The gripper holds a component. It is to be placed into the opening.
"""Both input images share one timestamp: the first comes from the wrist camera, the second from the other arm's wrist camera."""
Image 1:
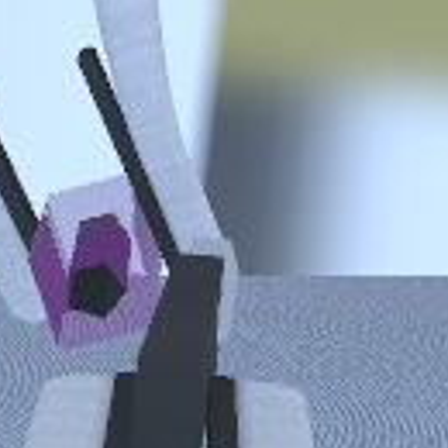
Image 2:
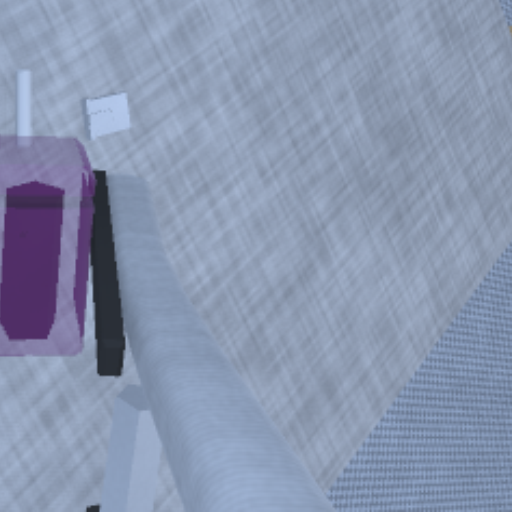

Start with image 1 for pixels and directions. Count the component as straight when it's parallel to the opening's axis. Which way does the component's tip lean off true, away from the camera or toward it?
Away
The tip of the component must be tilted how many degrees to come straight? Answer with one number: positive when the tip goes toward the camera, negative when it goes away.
+5°
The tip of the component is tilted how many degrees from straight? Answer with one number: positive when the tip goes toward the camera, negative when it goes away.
-5°
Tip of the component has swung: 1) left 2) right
2
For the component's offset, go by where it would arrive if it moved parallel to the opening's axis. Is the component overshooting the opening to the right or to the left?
right
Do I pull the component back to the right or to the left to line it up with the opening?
left
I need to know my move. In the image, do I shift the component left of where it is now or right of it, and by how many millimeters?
Left of it, 14 mm
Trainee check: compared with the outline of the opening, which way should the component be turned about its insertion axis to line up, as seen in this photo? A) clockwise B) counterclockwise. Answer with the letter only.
B
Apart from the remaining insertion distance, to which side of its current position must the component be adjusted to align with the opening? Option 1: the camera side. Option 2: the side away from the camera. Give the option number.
2
